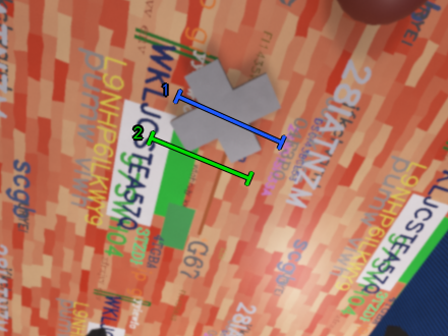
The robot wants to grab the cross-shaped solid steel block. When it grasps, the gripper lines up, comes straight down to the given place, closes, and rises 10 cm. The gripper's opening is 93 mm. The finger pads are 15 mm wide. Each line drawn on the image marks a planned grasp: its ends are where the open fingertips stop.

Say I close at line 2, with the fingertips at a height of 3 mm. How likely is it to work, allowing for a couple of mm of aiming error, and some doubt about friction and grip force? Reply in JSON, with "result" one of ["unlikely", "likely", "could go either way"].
{"result": "unlikely"}
